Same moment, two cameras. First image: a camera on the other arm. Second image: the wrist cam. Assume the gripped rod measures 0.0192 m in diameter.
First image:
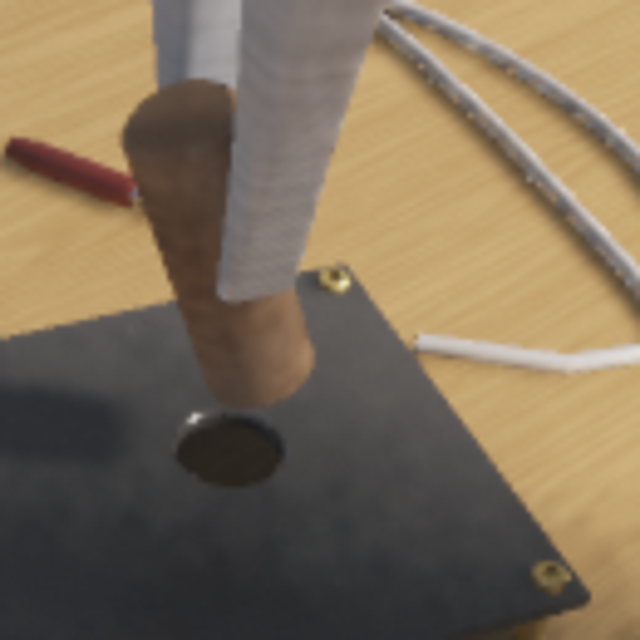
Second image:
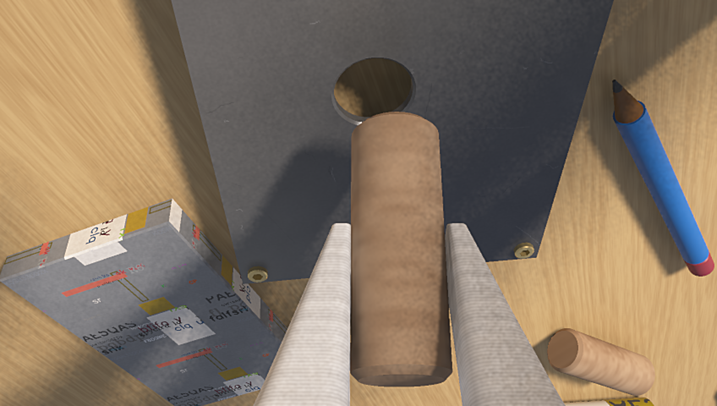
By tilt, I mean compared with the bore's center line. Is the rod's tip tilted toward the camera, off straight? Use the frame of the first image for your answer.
No.

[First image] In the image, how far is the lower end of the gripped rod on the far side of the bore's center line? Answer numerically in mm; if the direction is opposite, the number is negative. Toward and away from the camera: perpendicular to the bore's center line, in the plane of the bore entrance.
-1

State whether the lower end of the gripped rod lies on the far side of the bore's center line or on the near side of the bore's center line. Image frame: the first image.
Near side

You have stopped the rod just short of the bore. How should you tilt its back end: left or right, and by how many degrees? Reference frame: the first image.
Right, 20°

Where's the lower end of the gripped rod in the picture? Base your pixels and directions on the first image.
[261, 374]

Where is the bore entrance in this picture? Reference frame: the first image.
[228, 447]

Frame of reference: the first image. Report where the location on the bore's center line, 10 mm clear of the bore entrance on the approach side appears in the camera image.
[234, 406]

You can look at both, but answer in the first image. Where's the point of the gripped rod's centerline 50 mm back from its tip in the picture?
[185, 135]

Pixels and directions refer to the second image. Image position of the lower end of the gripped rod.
[394, 131]

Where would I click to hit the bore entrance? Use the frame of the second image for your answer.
[373, 93]

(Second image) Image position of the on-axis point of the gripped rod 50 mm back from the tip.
[400, 360]

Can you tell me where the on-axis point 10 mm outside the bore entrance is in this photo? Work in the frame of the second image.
[378, 119]

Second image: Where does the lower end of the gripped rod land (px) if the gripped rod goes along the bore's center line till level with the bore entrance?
[384, 82]

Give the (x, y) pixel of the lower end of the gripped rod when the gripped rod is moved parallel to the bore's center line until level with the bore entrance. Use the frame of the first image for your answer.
[249, 453]

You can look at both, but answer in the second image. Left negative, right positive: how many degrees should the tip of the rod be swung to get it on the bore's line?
-9°

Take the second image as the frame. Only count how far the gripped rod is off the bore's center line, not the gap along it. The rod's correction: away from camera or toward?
Away from the camera.

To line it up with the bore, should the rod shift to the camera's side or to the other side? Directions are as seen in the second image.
the other side
